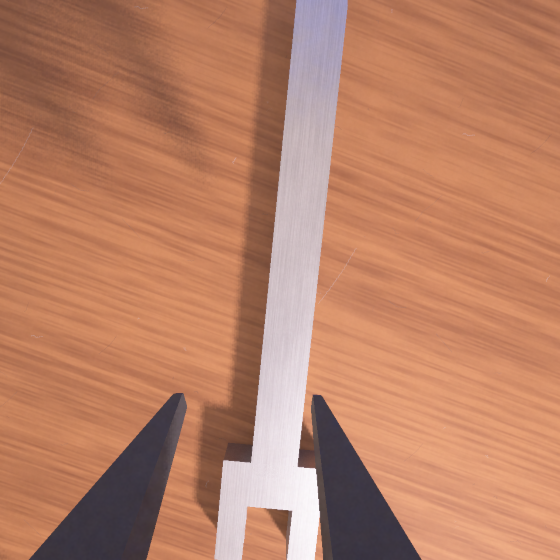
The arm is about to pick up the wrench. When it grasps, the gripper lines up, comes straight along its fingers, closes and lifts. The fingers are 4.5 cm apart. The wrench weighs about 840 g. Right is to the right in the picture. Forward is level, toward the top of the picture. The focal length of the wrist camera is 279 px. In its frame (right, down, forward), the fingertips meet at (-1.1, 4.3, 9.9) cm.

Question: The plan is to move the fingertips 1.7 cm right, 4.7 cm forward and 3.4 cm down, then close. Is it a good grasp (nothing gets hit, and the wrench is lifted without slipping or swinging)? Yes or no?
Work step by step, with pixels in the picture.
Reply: Open fingertips: (244, 265) and (341, 266)
Their height above the table: 2.0 cm
Way in: clear.
Between the pads: nothing. They close 0.5 cm short of it.
Answer: No

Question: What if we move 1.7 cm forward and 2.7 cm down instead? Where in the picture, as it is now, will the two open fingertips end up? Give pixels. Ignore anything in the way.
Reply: (204, 333) and (304, 334)

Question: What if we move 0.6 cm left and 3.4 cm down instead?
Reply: (195, 364) and (290, 365)

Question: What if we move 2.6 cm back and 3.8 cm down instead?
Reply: (211, 411) and (302, 412)

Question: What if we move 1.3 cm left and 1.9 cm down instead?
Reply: (170, 376) and (276, 378)

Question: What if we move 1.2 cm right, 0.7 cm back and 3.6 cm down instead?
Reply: (235, 376) and (327, 377)
